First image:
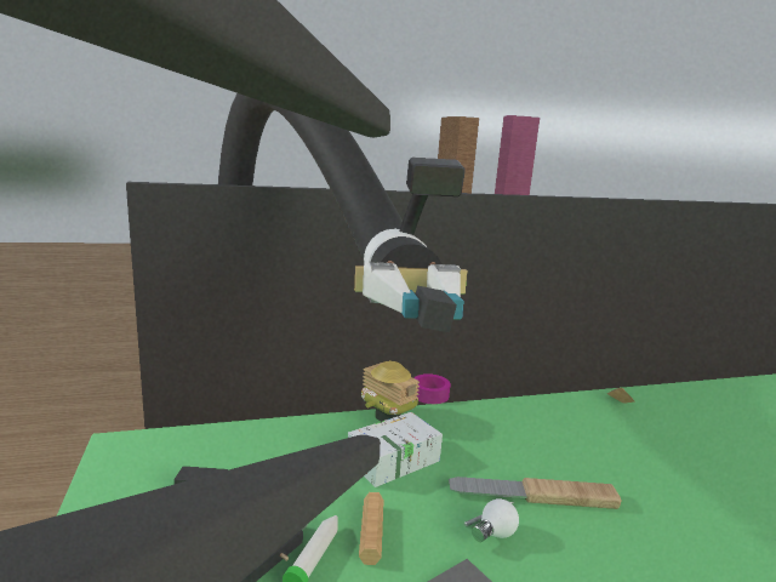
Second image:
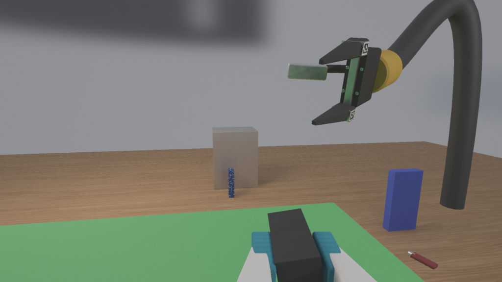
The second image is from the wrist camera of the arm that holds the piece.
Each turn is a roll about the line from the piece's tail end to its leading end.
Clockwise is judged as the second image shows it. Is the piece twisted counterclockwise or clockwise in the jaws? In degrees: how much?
10° counterclockwise
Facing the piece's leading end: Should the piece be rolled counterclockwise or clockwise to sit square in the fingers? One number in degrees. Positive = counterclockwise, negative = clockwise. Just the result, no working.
10
